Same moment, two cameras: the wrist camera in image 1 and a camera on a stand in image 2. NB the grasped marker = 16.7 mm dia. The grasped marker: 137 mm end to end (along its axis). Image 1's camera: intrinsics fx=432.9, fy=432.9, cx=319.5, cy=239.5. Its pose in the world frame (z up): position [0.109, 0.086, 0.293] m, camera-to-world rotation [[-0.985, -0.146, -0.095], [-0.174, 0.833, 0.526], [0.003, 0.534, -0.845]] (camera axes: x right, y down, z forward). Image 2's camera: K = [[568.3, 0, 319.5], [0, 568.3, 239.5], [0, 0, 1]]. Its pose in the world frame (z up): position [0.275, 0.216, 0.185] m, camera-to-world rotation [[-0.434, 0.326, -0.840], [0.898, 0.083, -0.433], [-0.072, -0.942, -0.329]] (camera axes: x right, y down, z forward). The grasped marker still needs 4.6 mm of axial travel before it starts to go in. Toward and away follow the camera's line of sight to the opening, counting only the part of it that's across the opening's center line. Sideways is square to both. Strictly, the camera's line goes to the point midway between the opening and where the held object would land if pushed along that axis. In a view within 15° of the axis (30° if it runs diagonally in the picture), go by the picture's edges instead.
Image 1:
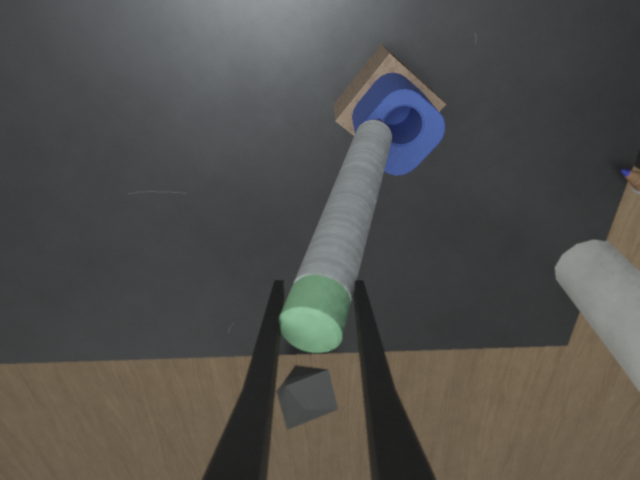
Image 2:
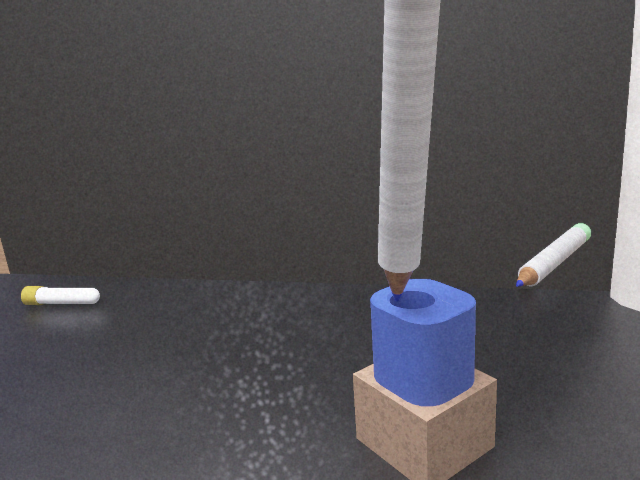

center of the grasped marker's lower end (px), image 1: (379, 119)
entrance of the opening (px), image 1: (403, 126)
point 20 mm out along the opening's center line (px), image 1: (410, 139)
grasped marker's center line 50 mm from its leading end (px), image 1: (363, 168)
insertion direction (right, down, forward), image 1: [0.00, -0.53, 0.85]
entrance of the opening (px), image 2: (412, 297)
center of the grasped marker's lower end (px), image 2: (396, 300)
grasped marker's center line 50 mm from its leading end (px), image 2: (402, 196)
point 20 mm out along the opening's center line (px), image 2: (411, 255)
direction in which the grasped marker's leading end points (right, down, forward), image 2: [0.04, 0.83, 0.56]
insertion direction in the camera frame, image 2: [0.07, 0.94, 0.33]
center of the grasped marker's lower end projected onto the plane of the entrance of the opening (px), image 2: (397, 310)
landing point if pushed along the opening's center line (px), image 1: (378, 117)

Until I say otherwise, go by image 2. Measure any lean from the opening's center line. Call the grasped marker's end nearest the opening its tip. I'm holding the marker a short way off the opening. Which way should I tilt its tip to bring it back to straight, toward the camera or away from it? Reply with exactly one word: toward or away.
toward

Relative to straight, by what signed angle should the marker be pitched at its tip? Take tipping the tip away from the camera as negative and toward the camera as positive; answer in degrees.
+14°

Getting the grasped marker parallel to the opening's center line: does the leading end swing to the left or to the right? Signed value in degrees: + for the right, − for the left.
4

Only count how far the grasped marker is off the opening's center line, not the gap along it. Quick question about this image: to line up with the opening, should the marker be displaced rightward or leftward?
It should be displaced rightward.

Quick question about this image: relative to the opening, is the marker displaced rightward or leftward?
It's displaced leftward.

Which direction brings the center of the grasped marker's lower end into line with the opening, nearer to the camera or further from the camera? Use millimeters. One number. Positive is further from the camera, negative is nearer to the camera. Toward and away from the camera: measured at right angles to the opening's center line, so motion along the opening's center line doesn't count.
12

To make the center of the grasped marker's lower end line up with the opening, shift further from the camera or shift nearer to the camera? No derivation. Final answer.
further

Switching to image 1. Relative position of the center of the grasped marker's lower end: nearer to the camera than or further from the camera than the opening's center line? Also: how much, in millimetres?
nearer, 10 mm

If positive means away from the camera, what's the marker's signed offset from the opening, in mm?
-10 mm

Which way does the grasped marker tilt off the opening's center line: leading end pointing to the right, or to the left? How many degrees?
right, 15 deg
